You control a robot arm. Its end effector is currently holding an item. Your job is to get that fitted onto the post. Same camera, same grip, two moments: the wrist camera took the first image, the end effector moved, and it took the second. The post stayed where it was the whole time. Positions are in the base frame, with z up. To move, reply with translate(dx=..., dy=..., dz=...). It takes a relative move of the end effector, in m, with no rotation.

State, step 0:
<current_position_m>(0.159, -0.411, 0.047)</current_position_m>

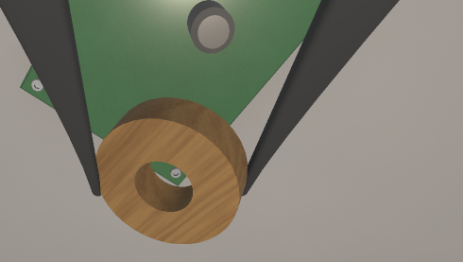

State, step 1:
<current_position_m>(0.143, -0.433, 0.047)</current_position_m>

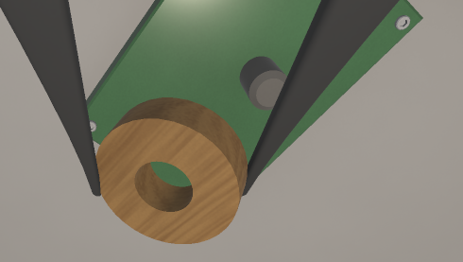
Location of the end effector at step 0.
(0.159, -0.411, 0.047)
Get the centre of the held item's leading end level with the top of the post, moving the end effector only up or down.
translate(dx=0.000, dy=0.000, dz=-0.009)
